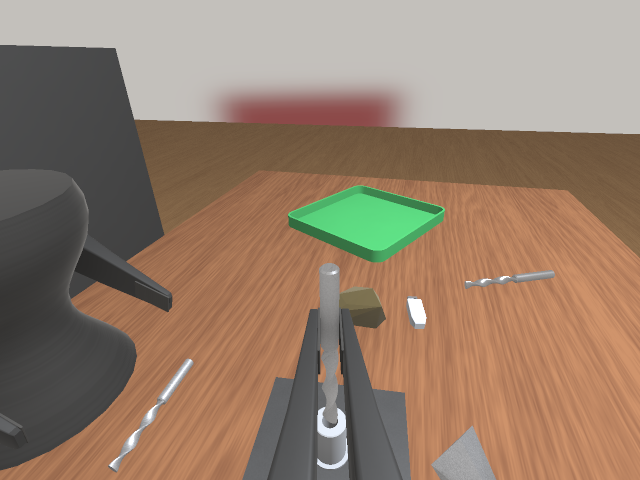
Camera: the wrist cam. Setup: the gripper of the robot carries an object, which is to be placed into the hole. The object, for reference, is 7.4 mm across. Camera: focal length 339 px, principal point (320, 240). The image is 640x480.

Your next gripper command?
It's lined up and straight, so guide it straight in.
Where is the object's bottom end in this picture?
(330, 418)
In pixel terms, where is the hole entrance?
(330, 420)
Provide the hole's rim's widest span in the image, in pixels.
16 px
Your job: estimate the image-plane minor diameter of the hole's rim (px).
15 px
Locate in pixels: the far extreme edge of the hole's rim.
(329, 413)
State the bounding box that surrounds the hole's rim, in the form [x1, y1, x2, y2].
[322, 413, 338, 428]
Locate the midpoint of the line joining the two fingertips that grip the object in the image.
(329, 318)
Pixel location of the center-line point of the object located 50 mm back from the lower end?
(329, 341)
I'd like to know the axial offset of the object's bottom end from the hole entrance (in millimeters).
1.3 mm
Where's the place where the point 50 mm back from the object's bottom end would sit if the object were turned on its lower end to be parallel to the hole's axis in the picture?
(329, 341)
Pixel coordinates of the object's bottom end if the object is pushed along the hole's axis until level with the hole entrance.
(330, 420)
